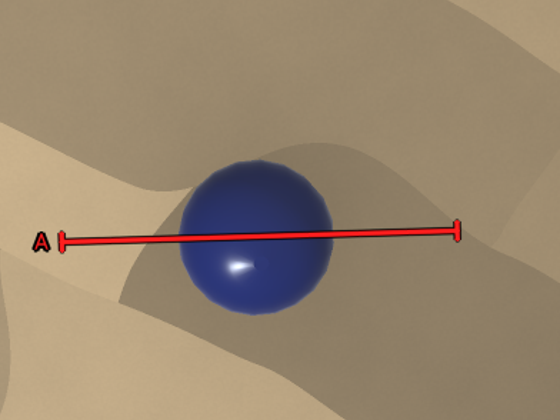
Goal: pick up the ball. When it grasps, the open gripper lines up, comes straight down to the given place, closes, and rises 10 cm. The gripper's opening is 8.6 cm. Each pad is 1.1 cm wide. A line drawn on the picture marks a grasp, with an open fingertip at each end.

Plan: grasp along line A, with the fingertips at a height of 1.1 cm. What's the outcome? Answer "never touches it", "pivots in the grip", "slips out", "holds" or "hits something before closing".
holds
